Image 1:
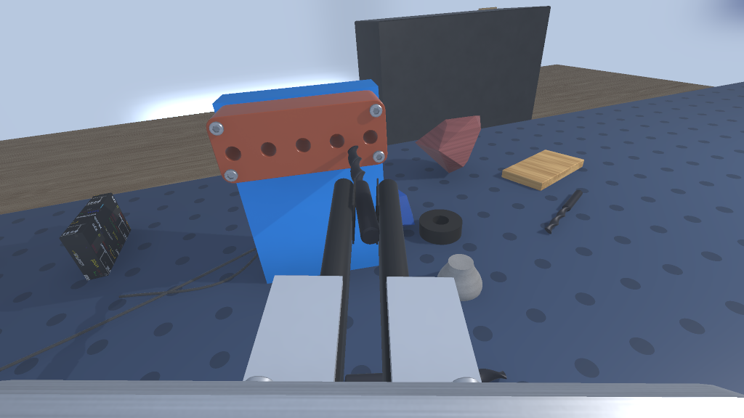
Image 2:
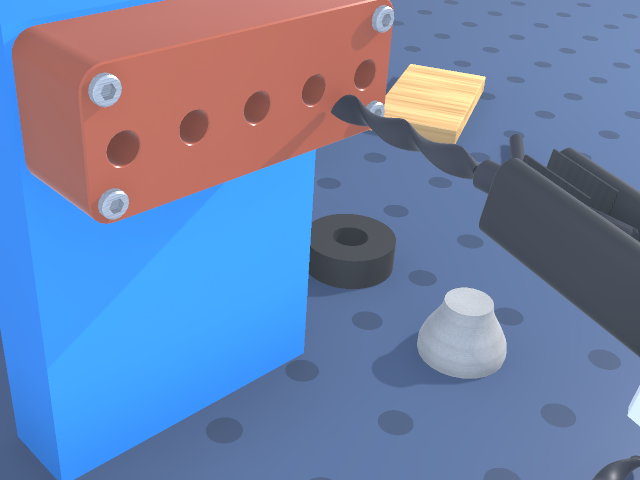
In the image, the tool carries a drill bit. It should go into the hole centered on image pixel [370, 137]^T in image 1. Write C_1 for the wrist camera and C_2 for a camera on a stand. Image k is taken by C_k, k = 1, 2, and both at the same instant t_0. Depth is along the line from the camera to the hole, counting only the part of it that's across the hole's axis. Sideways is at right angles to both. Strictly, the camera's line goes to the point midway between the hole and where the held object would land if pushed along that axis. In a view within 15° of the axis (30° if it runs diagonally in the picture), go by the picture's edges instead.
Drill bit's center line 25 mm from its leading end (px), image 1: (356, 166)
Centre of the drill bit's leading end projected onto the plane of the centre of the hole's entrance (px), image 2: (336, 102)
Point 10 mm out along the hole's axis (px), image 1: (373, 143)
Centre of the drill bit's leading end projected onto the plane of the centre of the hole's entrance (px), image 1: (352, 148)
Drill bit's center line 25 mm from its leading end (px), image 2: (409, 137)
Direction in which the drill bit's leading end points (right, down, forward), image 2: [-0.66, -0.42, 0.62]
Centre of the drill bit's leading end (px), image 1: (352, 149)
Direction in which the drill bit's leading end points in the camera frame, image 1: [-0.12, -0.50, 0.86]
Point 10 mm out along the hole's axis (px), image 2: (393, 86)

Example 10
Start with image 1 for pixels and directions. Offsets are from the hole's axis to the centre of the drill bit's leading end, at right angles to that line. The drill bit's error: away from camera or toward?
Away from the camera.

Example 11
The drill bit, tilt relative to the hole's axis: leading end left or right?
Right

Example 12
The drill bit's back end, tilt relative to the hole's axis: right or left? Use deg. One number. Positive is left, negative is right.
+2
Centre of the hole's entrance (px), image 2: (365, 75)
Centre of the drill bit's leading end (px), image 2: (340, 104)

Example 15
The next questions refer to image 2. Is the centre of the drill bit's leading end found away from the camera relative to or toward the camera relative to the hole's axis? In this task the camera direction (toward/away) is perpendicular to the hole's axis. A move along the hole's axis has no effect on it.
Toward

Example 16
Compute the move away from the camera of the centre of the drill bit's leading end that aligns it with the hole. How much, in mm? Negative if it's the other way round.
+6.9
